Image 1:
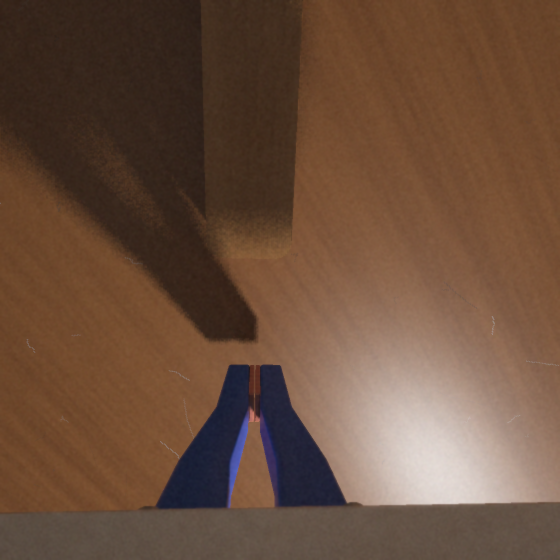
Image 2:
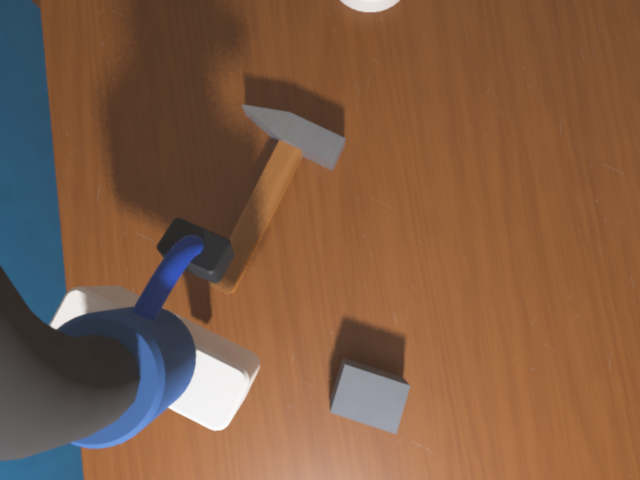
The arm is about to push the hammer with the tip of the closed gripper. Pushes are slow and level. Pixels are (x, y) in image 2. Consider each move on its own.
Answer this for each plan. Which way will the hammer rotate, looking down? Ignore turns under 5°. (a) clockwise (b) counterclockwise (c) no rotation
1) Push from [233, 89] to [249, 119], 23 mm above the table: b
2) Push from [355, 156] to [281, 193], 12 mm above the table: a
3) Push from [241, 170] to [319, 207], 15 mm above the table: b
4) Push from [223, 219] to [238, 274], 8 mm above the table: b
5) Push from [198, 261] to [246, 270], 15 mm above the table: b
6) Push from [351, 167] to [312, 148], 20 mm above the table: c
